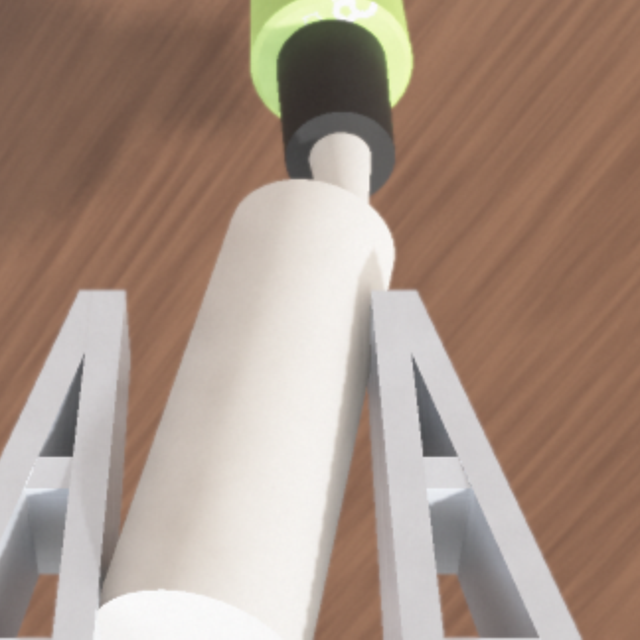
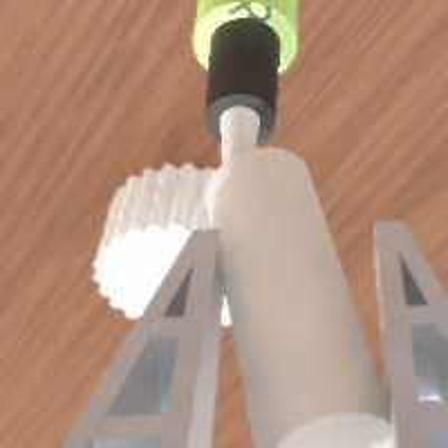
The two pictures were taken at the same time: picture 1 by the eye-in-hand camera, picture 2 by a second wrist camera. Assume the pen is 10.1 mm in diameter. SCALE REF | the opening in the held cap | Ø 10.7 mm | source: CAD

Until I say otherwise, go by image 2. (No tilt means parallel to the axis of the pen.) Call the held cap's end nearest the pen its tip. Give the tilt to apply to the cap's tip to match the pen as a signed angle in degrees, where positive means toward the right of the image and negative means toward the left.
+12°
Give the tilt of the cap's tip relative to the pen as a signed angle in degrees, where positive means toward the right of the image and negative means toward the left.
-12°
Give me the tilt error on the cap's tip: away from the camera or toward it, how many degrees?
Away from the camera, 7°
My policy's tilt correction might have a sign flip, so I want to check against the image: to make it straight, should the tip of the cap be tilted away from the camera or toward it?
The tip should be tilted toward the camera.
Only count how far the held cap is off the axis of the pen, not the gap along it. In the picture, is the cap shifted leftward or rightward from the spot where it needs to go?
It's shifted rightward.
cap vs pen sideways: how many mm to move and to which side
3 mm, left
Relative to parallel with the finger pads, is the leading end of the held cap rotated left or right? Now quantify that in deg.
left, 12°
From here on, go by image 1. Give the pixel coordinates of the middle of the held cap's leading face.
[311, 242]
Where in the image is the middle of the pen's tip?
[346, 230]
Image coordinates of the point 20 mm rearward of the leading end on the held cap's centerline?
[255, 441]
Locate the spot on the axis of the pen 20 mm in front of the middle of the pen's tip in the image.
[363, 410]
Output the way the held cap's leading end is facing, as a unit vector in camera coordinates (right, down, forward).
[0.22, -0.56, 0.80]
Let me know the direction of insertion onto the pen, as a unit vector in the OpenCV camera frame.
[0.00, -0.50, 0.87]
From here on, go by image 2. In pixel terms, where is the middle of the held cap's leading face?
[258, 188]
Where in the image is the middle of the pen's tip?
[236, 179]
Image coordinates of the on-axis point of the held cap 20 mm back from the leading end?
[293, 318]
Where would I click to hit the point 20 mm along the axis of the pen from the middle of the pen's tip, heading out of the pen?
[226, 324]
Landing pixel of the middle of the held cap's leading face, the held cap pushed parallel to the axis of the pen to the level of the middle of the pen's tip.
[258, 178]
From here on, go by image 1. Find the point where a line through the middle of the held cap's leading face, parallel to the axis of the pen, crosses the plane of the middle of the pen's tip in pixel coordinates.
[311, 230]
